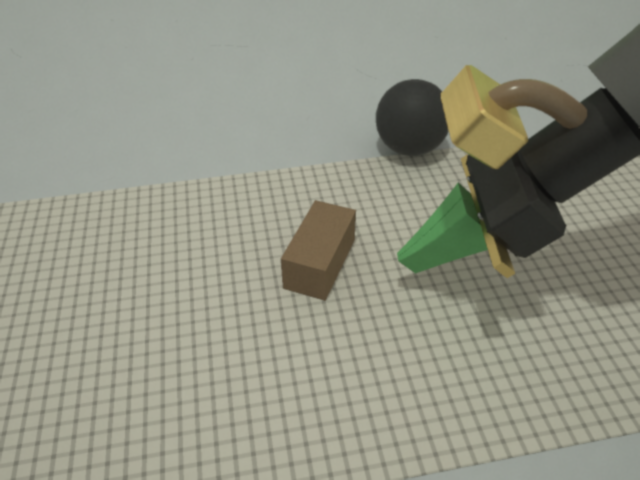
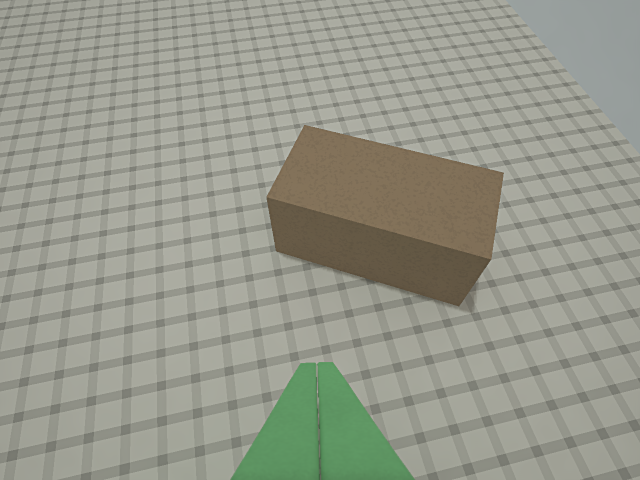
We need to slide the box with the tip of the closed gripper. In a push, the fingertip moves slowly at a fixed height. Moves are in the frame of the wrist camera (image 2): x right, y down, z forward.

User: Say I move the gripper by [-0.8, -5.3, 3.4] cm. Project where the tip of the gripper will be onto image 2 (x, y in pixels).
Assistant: [292, 187]

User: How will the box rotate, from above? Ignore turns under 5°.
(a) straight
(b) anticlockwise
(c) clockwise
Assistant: c
